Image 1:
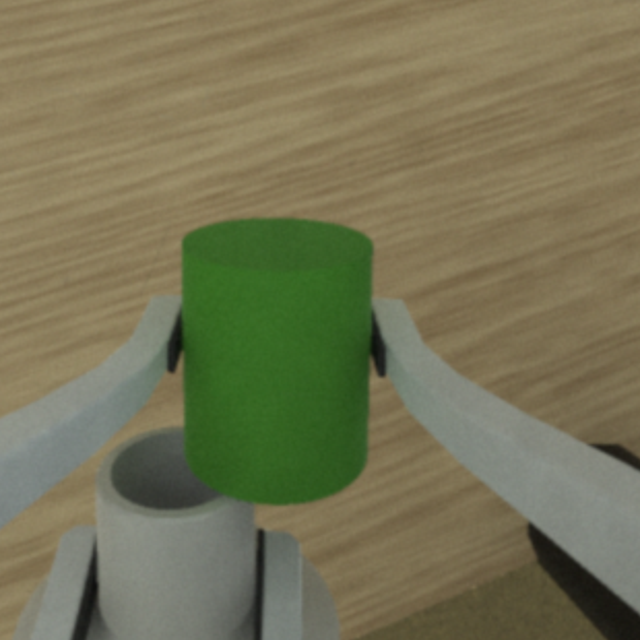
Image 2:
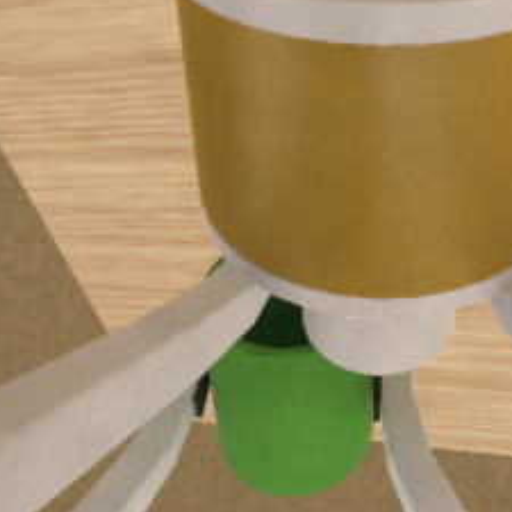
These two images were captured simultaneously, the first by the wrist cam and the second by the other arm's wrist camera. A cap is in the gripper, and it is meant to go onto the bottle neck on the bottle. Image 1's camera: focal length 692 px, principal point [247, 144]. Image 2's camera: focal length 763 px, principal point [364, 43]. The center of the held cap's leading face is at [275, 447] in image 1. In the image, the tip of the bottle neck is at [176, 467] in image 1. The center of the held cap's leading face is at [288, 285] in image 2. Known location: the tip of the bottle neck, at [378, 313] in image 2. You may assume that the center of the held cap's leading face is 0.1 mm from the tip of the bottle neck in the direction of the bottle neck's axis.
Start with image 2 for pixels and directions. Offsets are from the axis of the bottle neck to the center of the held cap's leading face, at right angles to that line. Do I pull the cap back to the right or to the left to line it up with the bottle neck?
right
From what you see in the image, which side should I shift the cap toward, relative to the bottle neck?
The right
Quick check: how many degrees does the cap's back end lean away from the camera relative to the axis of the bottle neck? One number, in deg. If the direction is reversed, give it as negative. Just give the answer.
0.0
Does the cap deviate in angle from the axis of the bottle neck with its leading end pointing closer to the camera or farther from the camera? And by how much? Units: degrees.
0.0°
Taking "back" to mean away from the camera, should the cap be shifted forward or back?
forward
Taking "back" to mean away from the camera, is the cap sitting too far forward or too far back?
too far back
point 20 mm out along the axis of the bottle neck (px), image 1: [173, 334]
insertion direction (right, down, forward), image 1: [0.00, 0.99, 0.14]
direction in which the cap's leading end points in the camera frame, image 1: [0.00, 0.99, 0.14]
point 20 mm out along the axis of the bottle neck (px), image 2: [377, 403]
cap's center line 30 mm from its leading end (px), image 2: [295, 413]
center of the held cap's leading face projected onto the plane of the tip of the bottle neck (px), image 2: [288, 285]
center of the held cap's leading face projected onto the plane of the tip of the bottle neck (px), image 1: [275, 448]
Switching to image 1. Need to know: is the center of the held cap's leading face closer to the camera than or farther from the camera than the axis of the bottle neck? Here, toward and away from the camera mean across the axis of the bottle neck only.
farther
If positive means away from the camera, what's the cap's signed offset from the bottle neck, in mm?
+4 mm
